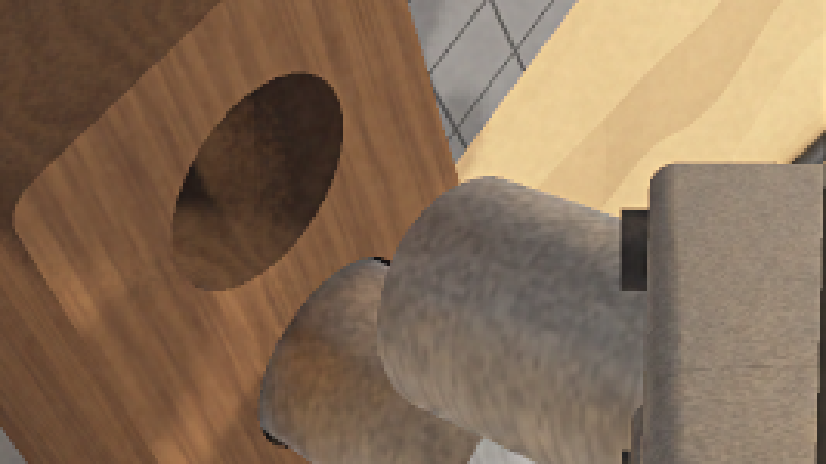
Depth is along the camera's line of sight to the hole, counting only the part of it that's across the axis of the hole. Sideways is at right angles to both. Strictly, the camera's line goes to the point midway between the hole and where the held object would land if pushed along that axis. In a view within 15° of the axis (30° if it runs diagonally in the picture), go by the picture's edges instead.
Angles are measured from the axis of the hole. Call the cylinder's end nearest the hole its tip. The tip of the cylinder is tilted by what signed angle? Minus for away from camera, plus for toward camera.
-15°
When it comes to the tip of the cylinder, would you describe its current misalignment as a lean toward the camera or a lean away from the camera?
Away
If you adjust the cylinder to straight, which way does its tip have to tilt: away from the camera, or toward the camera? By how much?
Toward the camera, 15 degrees
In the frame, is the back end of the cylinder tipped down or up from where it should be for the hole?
up
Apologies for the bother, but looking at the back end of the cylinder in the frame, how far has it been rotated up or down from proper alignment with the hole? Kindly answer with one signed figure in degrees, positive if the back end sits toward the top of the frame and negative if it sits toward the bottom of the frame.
+6°
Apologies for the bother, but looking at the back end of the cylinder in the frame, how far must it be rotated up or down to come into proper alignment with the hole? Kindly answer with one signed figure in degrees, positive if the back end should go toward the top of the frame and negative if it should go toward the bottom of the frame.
-6°
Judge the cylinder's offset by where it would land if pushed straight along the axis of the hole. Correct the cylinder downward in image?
Yes
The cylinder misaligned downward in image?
No
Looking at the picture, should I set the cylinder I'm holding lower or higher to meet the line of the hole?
lower
